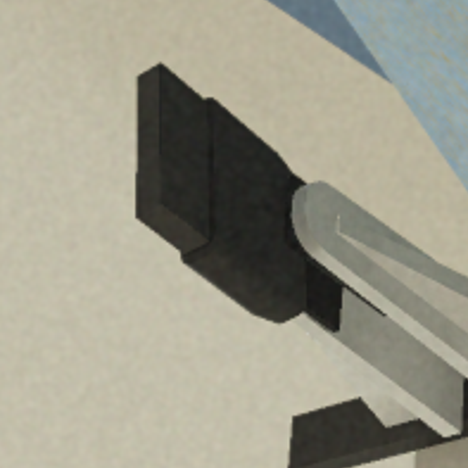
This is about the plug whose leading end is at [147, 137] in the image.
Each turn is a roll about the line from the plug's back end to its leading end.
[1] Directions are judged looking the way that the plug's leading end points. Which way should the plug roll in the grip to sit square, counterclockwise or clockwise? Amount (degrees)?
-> counterclockwise, 9°
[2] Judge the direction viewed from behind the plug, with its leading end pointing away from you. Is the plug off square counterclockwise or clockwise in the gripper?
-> clockwise
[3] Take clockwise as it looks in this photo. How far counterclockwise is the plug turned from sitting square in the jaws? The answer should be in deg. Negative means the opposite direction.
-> 9
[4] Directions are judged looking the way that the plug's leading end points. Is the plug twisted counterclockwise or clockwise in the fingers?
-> clockwise
